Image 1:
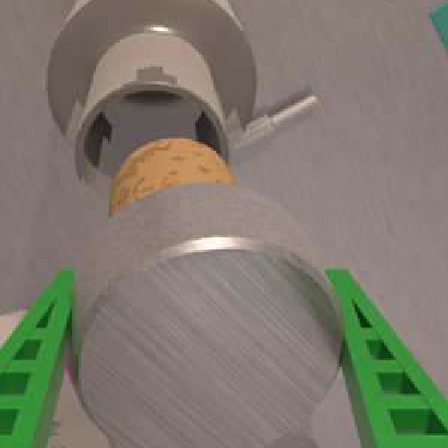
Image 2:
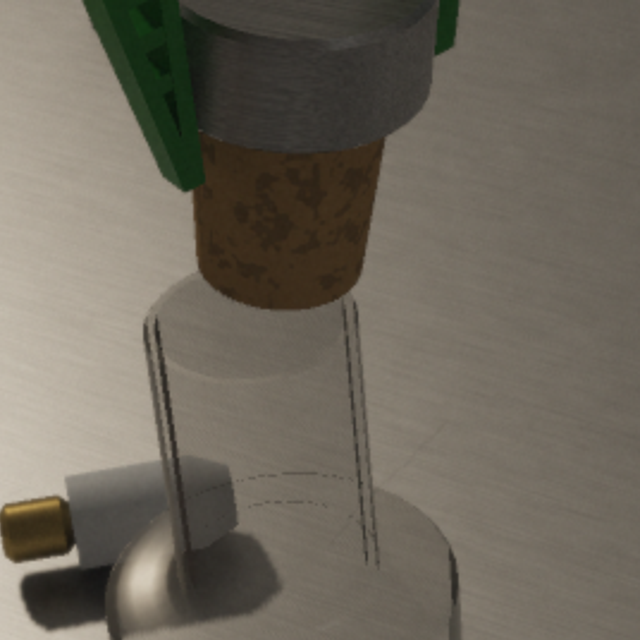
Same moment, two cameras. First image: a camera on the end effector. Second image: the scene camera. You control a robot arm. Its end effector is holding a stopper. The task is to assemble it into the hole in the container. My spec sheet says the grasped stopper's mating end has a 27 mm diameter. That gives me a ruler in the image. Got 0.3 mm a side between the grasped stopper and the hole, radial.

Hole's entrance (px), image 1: [152, 156]
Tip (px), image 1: [172, 194]
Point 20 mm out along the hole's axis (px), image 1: [152, 197]
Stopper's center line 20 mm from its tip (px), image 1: [186, 253]
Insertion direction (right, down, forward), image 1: [-0.06, -0.28, 0.96]
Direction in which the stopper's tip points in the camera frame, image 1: [-0.16, -0.37, 0.92]
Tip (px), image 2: [279, 260]
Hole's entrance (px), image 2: [250, 320]
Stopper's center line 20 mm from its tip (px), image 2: [286, 139]
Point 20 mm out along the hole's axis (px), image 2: [236, 202]
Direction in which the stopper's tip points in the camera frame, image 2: [-0.07, 0.74, 0.67]
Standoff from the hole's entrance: 10.5 mm
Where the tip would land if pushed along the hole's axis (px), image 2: [286, 321]
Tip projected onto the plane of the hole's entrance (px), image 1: [171, 173]
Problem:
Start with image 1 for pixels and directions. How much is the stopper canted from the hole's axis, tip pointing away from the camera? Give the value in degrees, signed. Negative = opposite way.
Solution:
-5
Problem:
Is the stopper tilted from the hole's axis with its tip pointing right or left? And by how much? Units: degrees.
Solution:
Left, 5°
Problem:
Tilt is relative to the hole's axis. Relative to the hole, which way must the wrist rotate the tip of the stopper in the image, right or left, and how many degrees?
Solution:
Right, 5 degrees
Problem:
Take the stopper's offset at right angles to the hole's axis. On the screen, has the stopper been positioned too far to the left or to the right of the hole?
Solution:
It has been positioned too far to the right.
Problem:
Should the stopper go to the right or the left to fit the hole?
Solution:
It should go to the left.
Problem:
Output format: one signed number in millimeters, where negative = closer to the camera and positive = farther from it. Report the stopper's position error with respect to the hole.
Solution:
3.8
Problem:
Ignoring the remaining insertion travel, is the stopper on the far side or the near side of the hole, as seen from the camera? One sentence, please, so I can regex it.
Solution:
It is on the far side.
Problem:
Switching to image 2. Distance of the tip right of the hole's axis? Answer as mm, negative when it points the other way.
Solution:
5.1
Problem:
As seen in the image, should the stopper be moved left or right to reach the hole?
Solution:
Left
